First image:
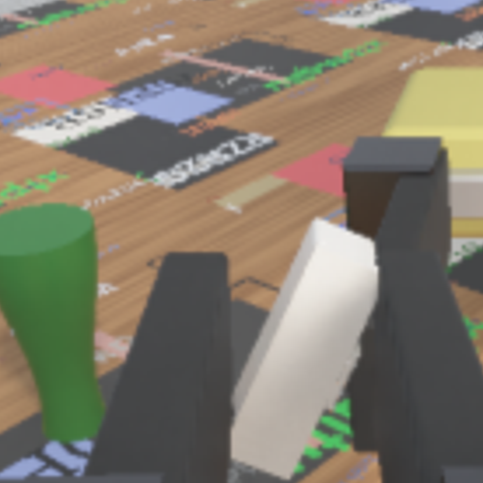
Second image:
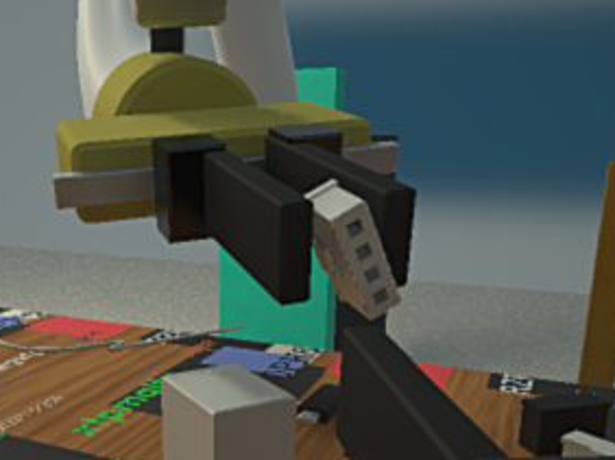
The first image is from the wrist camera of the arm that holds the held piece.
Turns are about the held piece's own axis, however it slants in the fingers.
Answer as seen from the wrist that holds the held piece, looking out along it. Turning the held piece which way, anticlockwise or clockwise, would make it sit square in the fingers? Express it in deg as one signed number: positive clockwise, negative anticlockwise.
-24
